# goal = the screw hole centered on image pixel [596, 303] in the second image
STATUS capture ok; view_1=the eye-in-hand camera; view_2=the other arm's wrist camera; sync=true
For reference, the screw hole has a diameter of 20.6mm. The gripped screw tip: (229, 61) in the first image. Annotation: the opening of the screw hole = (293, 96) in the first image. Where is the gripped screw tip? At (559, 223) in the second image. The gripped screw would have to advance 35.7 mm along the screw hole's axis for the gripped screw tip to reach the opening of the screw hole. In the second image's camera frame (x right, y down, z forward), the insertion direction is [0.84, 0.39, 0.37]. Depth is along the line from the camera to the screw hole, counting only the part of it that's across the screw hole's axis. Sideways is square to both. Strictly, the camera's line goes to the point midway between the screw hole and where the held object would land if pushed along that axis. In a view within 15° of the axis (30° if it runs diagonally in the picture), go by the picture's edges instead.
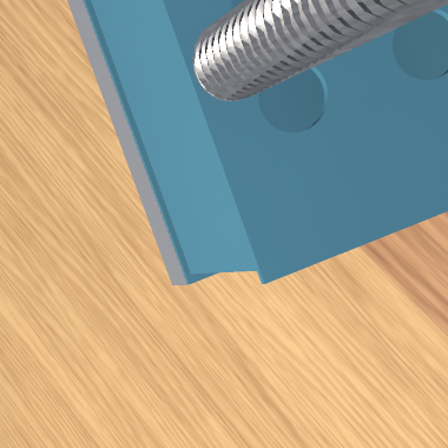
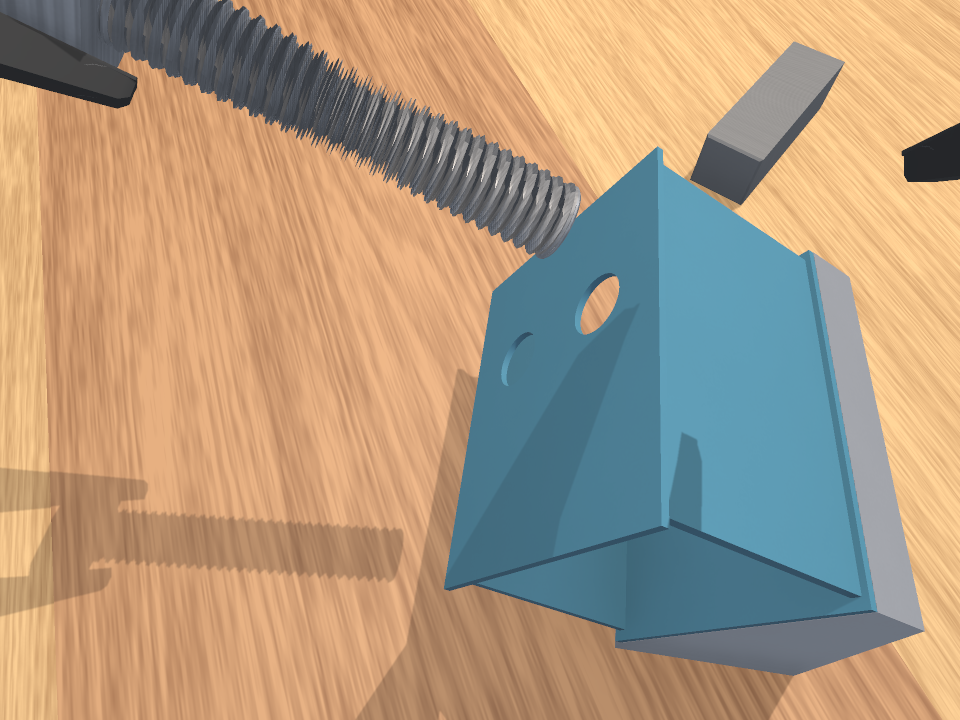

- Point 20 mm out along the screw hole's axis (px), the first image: (325, 79)
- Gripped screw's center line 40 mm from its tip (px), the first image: (318, 9)
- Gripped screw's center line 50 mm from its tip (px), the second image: (369, 125)
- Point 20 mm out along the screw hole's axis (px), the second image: (543, 275)
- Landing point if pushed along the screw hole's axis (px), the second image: (667, 286)
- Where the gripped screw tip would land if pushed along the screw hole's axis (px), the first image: (185, 94)
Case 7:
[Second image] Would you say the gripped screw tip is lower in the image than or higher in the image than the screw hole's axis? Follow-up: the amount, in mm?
Higher, 13.8 mm
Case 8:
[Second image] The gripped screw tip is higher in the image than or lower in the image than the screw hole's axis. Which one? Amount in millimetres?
Higher, 13.8 mm
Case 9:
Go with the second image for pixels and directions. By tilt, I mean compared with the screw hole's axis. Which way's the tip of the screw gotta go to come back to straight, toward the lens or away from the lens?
Away
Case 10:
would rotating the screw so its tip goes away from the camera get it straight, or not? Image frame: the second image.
yes
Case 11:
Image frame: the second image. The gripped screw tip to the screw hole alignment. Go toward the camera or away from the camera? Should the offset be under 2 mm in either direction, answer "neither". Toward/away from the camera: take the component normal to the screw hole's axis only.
Away
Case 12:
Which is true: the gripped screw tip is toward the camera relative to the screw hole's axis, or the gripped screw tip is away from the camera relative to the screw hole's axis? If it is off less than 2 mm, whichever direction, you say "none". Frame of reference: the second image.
Toward
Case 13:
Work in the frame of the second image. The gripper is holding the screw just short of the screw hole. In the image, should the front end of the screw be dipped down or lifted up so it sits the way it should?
down
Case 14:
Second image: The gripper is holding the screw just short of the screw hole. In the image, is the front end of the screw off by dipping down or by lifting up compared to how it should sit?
up
